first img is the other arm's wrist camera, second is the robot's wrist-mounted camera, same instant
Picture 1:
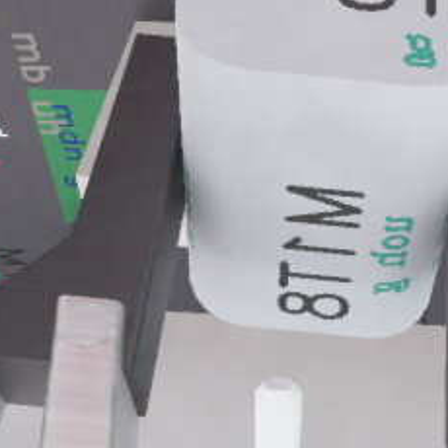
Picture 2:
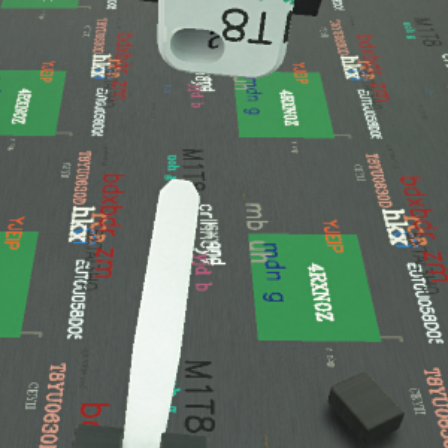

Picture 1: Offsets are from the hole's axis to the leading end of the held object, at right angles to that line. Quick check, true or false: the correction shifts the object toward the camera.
False
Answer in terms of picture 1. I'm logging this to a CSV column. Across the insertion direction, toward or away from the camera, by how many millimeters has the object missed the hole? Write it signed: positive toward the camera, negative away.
3.0
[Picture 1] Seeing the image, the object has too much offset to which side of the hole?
The right
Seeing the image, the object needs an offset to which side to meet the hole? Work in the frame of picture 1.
The left
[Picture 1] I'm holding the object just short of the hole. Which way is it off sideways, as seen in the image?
Right.
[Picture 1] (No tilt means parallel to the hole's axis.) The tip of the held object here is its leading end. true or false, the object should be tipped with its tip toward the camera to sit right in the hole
true
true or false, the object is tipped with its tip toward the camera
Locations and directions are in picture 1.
false
